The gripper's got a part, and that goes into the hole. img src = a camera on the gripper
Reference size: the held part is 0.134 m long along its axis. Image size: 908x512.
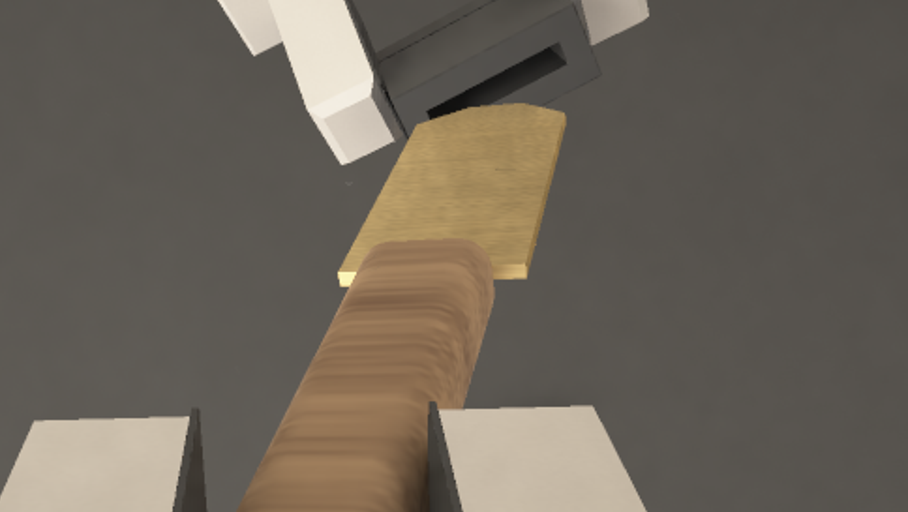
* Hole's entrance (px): (496, 87)
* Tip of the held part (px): (496, 107)
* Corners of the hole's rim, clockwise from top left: (426, 111), (559, 41), (568, 63), (436, 132)
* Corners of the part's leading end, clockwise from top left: (470, 107), (522, 102), (522, 108), (471, 112)
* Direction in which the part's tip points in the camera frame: [0.24, -0.57, 0.79]
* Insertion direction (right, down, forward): [-0.02, -0.46, 0.89]
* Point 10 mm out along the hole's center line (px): (504, 98)
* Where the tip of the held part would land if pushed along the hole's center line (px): (480, 85)
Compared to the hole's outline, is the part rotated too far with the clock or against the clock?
with
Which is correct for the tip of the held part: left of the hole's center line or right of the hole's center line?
Left
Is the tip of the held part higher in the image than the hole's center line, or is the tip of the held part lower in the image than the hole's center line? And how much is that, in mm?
Higher, 0.5 mm
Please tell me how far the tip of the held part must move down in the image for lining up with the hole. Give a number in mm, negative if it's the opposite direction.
0.5
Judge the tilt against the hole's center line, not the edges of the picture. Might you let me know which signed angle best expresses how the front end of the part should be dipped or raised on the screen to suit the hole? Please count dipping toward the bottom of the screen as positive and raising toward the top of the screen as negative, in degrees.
+8°
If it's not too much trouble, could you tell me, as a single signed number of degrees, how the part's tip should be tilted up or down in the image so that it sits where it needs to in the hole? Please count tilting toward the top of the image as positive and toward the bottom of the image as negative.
-8°
